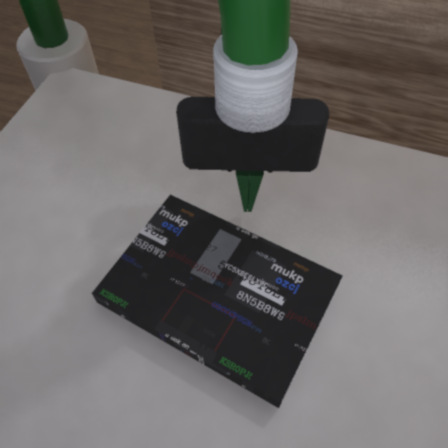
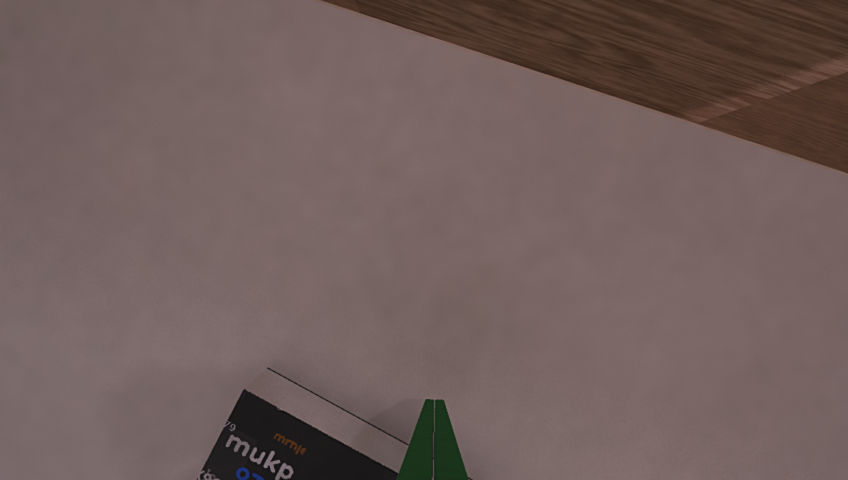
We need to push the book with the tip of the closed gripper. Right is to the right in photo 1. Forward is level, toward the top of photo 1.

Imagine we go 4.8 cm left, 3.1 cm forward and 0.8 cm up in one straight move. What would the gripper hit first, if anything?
Nothing
